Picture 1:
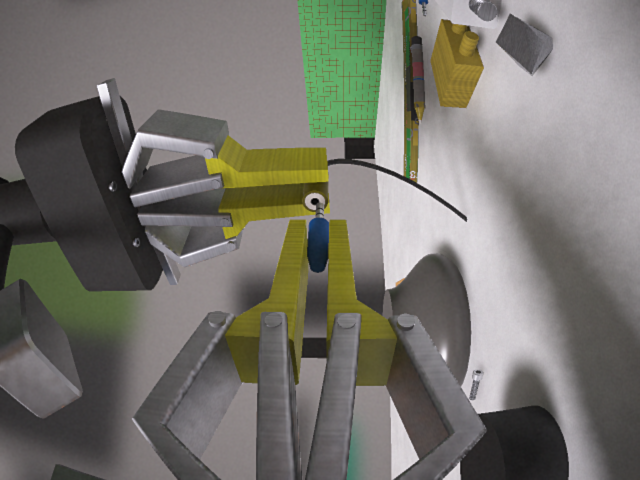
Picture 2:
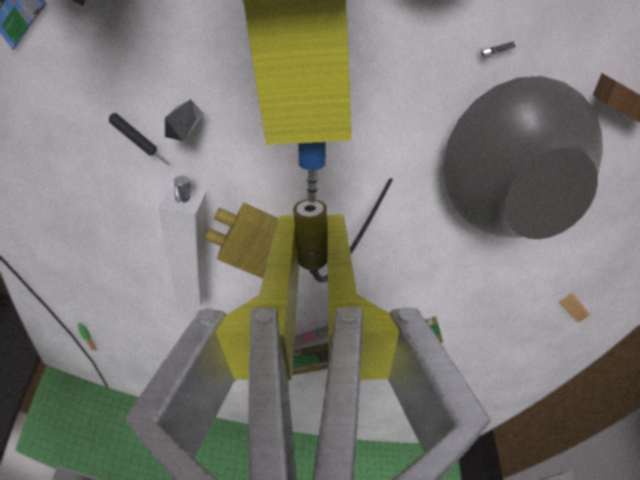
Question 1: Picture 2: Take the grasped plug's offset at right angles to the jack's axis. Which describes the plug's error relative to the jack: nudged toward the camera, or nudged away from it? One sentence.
It's nudged away from the camera.
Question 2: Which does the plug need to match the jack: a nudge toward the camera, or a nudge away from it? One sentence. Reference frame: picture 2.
It needs a nudge toward the camera.
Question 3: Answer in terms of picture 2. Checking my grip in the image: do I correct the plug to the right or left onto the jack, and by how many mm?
Left, 0.9 mm
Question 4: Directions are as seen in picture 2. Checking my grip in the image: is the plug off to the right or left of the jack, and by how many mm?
Right, 0.9 mm
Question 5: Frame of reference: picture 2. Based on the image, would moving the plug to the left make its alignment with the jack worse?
No
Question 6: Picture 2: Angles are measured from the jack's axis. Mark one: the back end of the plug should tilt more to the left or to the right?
left
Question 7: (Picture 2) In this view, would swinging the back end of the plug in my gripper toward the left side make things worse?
No
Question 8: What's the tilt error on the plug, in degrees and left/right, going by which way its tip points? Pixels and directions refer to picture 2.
2° left
